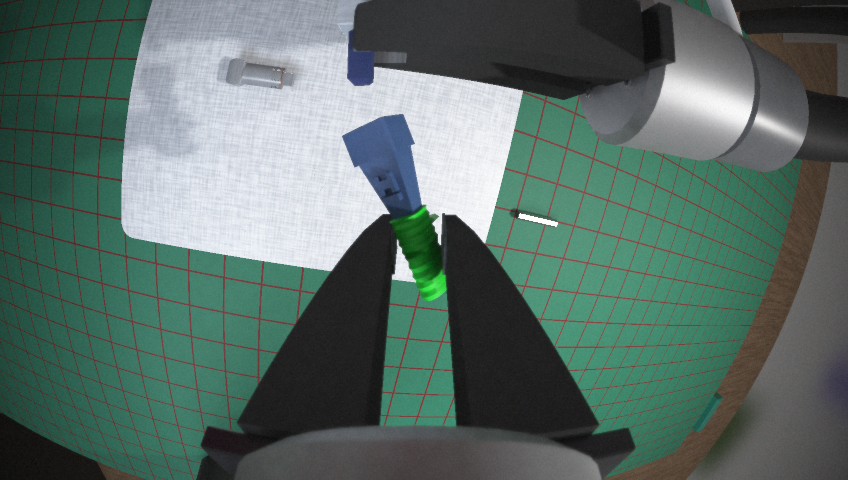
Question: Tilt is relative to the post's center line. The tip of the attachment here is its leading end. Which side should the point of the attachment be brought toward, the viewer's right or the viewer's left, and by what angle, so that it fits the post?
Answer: The viewer's right, 21°
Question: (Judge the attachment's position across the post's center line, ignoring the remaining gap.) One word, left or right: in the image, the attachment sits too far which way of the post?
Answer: right
